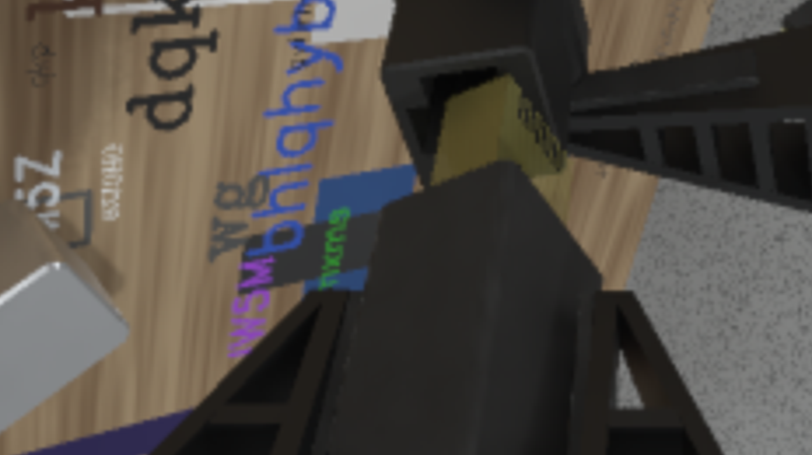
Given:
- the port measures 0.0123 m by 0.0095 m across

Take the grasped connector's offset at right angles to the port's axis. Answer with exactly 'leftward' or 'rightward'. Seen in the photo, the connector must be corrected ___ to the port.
leftward
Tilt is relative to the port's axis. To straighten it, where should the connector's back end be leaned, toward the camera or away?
It should be leaned toward the camera.
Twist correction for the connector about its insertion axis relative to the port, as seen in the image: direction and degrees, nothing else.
clockwise 17°
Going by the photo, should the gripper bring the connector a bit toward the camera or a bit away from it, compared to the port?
A bit away from the camera, 1.1 mm.
